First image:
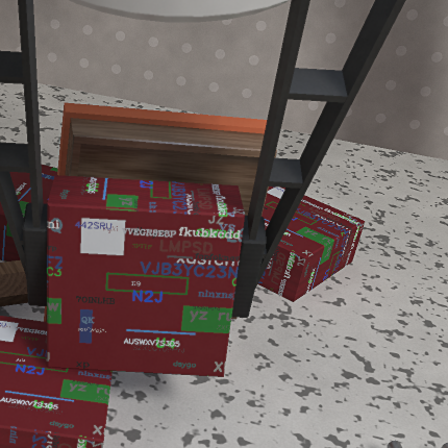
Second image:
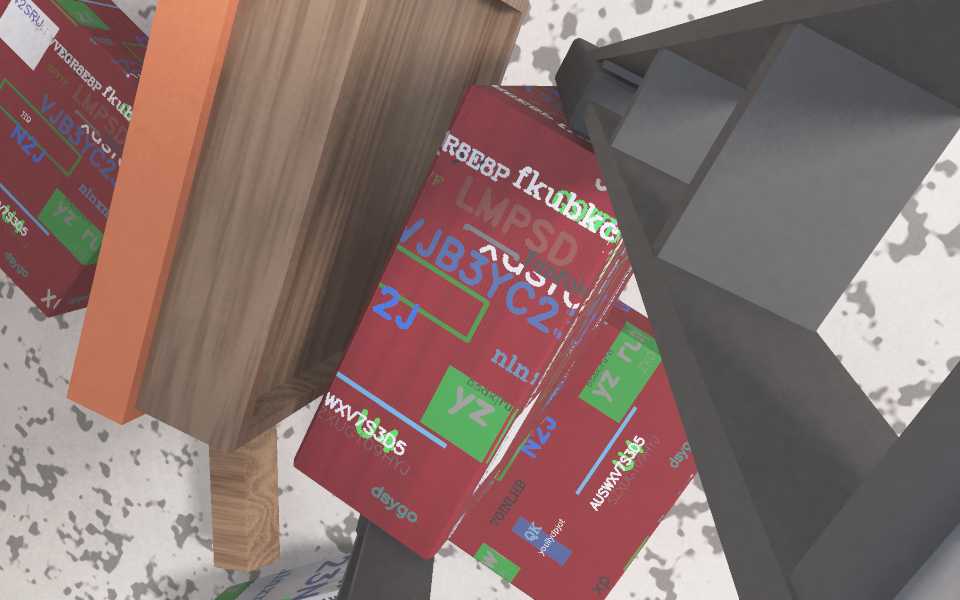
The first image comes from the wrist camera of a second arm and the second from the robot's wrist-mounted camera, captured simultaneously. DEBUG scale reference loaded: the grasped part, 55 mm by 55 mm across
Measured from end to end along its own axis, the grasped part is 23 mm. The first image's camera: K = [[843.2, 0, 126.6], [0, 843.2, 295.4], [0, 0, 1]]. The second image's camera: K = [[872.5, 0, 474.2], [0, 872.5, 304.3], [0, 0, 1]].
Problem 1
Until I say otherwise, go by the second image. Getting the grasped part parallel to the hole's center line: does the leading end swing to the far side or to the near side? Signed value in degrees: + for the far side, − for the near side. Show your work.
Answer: Leading end at [455, 252]
20 mm back along its center line: [569, 323]
If it were straight, that would be at [579, 304]
The difference has a component of 0.2 px to the near side
At about 0.62 px/mm, that's 0.2 / 0.62 = 0.3 mm
Its rear end leans asin(0.3 / 20) = 1° that way, so its leading end points to the far side
So: -1

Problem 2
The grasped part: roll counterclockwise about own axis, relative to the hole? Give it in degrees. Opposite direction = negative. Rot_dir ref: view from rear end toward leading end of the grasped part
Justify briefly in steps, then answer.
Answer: Across its leading end, its midline runs from [384, 394] to [537, 87]
Matched to the hole, that would run from [378, 398] to [541, 88]
So it's rolled about 4° counterclockwise
So: +4

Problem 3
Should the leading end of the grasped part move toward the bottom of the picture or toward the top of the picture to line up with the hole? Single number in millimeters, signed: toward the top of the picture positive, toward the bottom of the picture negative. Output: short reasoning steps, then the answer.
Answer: Leading end at [455, 252], hole at [406, 188]
Gap along the axis ≈ 8.6 mm
Pushed straight in, it lands at [403, 231]
Its miss has a component of 40.4 px toward the bottom of the picture
Scale that way ≈ 6.81 px/mm
Offset = 40.4 / 6.81 = 5.9 mm
So: +5.9

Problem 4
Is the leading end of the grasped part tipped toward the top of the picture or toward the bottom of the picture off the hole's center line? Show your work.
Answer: Leading end at [455, 252]
20 mm back along its center line: [569, 323]
If it were straight, that would be at [579, 304]
The difference has a component of 21.2 px toward the bottom of the picture
At about 6.91 px/mm, that's 21.2 / 6.91 = 3.1 mm
Its rear end leans asin(3.1 / 20) = 9° that way, so its leading end points toward the top of the picture
So: up

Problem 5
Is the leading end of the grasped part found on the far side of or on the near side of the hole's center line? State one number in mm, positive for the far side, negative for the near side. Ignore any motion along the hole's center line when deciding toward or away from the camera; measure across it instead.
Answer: +6.5

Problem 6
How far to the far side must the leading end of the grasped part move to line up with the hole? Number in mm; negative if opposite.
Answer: -6.5

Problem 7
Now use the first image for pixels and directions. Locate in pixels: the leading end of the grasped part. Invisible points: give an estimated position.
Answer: [141, 261]

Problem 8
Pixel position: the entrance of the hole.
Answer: [161, 235]

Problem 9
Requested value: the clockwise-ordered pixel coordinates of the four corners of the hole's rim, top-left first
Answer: [80, 143], [268, 158], [231, 313], [63, 306]

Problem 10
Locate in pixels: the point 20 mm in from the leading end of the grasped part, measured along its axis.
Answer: [140, 291]

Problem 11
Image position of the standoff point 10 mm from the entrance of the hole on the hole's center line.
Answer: [166, 250]

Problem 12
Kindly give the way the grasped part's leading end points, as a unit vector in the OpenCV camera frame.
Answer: [0.03, -0.49, 0.87]

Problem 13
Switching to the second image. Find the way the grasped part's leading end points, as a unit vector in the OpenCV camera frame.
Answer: [-0.83, -0.52, 0.19]

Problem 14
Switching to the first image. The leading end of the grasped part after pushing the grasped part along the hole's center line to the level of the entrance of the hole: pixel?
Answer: [137, 247]

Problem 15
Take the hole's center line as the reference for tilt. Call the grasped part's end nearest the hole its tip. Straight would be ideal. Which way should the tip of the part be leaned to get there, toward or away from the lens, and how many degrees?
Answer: Toward the lens, 6°

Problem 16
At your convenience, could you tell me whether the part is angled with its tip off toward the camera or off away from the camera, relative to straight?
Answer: Away
